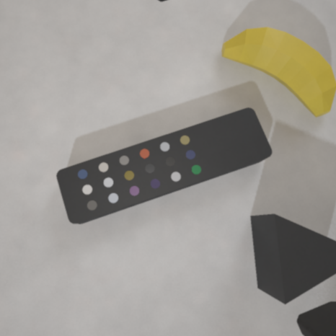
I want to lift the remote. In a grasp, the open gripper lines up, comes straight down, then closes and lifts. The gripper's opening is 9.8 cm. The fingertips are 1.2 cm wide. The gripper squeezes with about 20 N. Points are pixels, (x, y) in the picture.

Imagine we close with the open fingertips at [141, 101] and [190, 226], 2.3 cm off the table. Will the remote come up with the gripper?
No.
